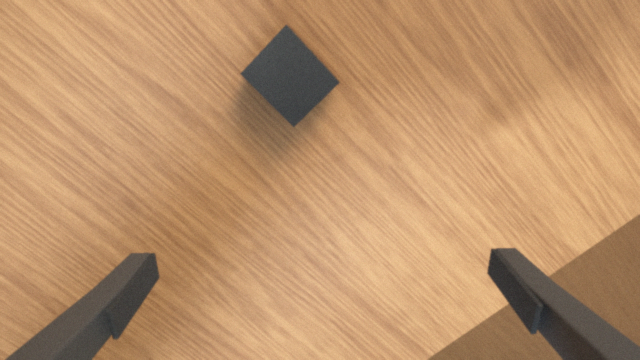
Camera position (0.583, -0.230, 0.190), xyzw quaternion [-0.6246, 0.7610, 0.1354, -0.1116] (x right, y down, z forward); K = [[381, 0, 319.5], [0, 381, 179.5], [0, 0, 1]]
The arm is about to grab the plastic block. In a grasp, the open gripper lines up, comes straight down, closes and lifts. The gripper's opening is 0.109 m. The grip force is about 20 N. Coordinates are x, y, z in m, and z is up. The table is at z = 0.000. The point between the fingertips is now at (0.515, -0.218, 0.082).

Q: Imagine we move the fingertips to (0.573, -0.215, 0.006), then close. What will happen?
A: It's held firmly, and lifts cleanly.

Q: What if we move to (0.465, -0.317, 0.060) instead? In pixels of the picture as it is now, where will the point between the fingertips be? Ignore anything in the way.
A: (582, 296)

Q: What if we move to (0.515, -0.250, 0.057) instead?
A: (404, 213)

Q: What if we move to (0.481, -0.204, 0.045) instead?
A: (307, 286)

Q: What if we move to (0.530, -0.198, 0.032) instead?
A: (272, 179)

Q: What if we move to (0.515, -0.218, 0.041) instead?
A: (323, 210)

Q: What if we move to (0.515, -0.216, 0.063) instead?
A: (317, 236)

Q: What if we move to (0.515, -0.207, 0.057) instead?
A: (295, 232)
